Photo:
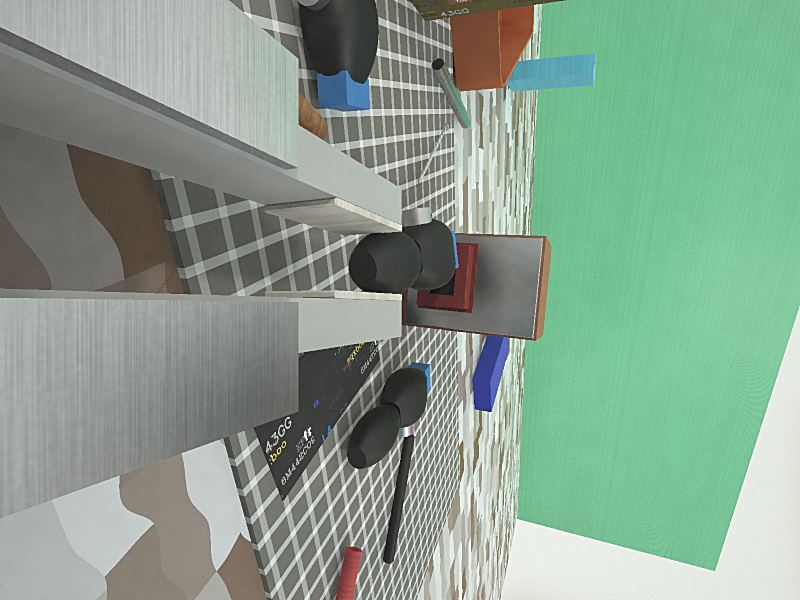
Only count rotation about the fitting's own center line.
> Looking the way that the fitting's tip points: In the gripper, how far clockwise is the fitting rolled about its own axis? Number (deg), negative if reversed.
-3
